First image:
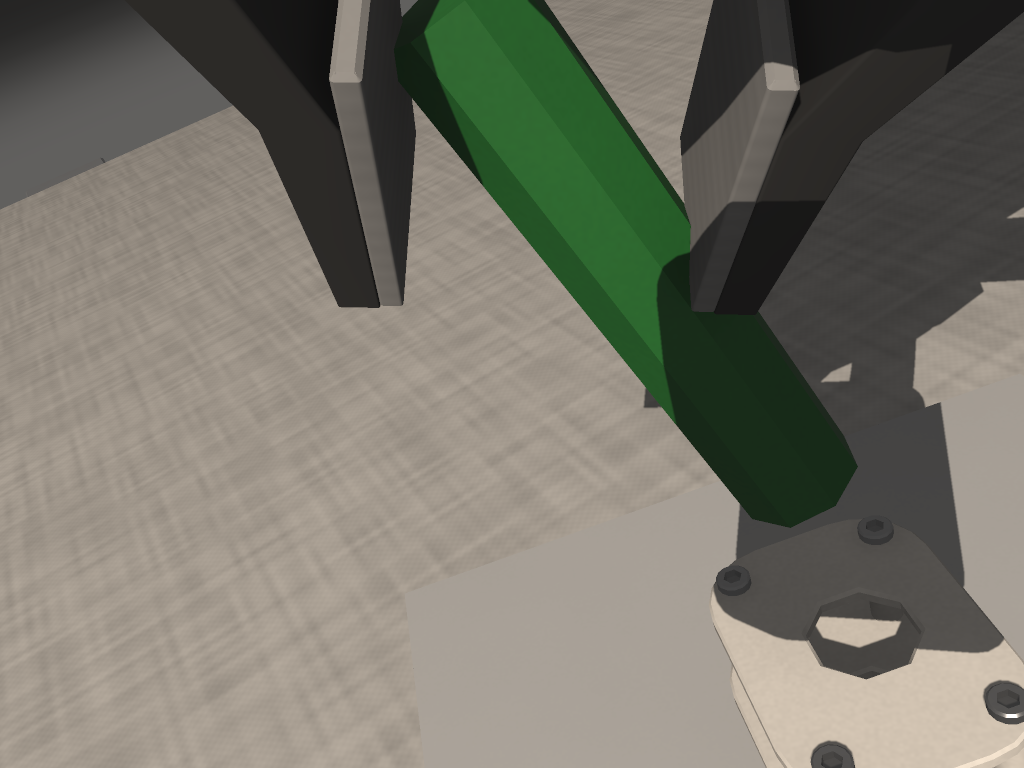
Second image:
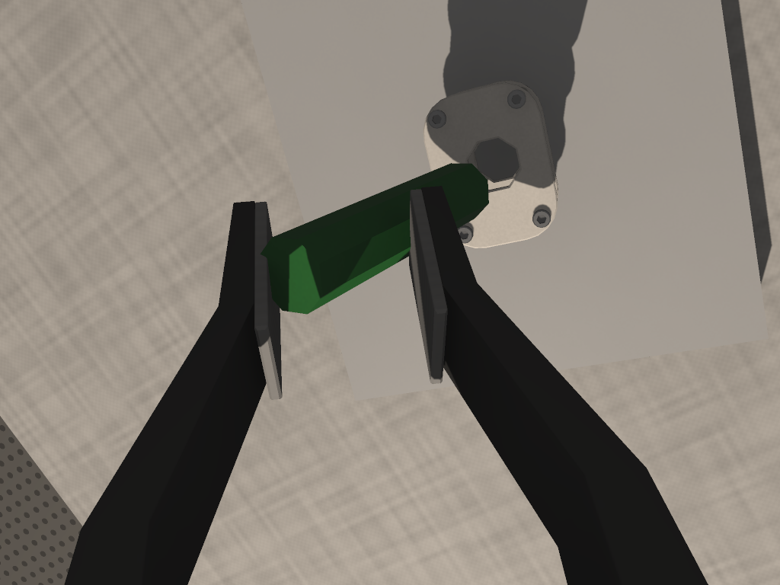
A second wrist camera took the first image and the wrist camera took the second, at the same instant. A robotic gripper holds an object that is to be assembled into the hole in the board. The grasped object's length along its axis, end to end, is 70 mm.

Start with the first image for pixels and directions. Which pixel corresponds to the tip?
(798, 477)

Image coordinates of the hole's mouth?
(862, 631)

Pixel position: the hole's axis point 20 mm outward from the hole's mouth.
(845, 527)

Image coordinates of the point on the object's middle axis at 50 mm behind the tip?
(567, 167)

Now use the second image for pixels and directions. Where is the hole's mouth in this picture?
(493, 164)

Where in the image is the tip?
(462, 191)

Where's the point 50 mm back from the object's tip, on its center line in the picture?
(351, 245)

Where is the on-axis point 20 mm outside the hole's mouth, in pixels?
(486, 175)

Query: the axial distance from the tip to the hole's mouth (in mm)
32 mm

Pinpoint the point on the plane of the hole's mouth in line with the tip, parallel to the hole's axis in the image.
(476, 172)

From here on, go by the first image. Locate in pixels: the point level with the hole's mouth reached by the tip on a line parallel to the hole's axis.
(831, 648)

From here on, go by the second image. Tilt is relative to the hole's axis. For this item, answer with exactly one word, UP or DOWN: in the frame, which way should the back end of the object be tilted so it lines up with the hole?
UP

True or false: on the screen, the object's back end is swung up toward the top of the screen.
False

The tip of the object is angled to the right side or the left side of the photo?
It is angled to the right side.

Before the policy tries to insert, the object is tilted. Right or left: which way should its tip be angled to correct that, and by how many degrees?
Left, 19 degrees

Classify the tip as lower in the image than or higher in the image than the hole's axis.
lower

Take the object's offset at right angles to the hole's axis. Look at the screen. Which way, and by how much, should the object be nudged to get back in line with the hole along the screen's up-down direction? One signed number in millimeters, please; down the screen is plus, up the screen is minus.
-2 mm

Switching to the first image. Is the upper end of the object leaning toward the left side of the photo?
Yes
